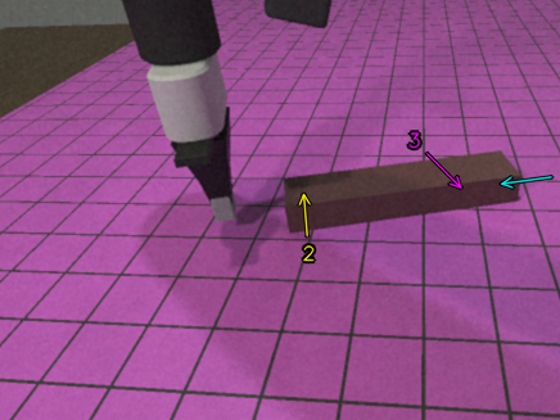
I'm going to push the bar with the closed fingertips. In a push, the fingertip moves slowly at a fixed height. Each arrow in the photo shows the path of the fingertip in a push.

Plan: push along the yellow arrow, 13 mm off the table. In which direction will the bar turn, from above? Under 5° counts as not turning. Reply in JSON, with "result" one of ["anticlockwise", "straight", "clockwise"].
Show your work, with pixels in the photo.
The push goes from [307, 236] to [303, 194].
In the photo, it goes mostly up.
The center of mass is at [400, 189].
The push's line passes left of the center of mass.
Pushing up, left of the center of mass, turns it clockwise.
Answer: {"result": "clockwise"}
